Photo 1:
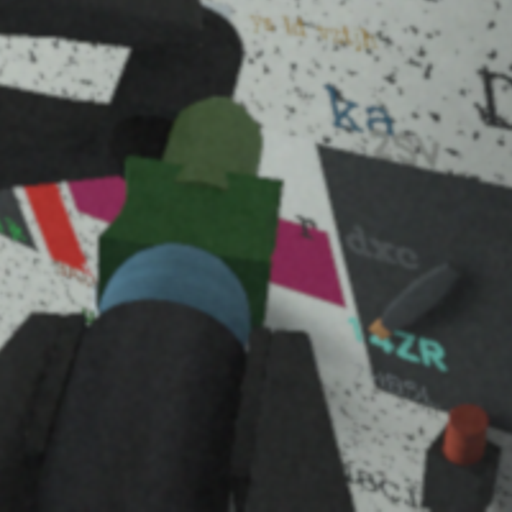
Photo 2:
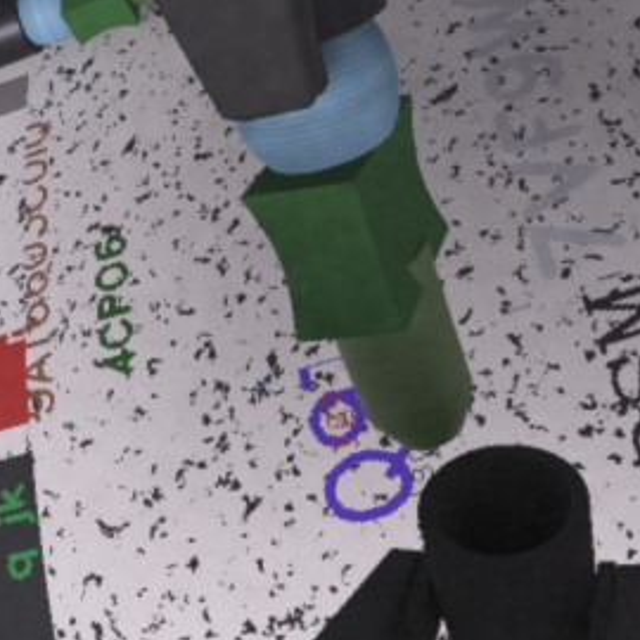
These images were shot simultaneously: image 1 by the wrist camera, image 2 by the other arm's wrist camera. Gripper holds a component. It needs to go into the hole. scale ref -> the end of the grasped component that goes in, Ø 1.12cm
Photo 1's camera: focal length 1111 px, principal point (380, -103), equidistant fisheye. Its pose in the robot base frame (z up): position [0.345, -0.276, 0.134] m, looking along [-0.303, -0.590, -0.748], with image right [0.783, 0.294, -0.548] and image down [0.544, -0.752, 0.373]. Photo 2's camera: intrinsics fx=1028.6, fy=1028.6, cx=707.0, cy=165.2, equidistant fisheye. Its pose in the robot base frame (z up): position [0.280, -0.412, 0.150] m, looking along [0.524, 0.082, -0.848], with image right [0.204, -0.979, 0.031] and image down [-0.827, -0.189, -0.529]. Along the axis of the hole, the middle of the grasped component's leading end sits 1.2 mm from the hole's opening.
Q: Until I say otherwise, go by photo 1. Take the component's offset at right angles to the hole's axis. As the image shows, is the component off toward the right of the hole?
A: Yes
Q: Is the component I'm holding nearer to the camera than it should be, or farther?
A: It's nearer than it should be.
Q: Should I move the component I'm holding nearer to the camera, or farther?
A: I should move it farther.
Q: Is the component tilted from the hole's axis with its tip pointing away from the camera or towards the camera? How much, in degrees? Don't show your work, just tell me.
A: Away, 9.8 degrees
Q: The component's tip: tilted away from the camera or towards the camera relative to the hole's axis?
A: Away
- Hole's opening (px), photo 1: (155, 151)
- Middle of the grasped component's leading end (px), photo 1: (222, 121)
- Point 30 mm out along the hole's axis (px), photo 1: (98, 331)
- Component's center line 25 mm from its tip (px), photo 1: (191, 248)
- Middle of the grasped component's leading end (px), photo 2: (430, 427)
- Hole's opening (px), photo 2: (503, 503)
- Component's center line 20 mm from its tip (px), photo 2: (368, 257)
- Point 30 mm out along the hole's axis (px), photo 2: (465, 229)
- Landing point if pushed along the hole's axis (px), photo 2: (432, 435)
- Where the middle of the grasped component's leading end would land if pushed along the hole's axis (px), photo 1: (223, 115)
